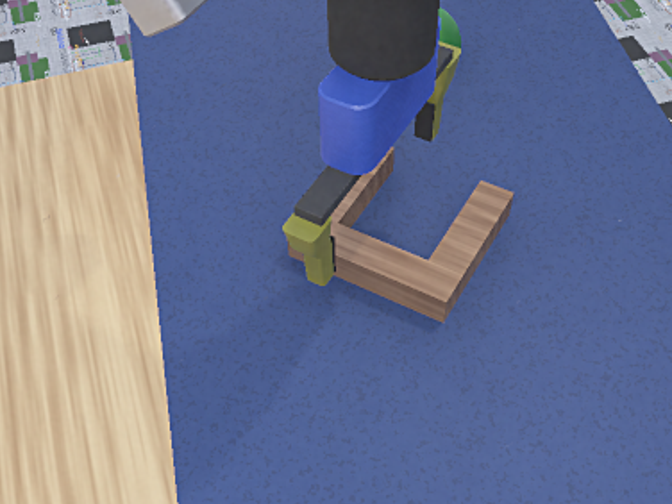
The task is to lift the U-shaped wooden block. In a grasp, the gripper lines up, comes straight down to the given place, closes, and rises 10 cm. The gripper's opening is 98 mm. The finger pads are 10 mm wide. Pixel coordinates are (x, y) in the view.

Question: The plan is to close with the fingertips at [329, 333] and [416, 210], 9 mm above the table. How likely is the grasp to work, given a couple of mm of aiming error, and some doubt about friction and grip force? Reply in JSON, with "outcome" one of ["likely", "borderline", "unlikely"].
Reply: {"outcome": "likely"}
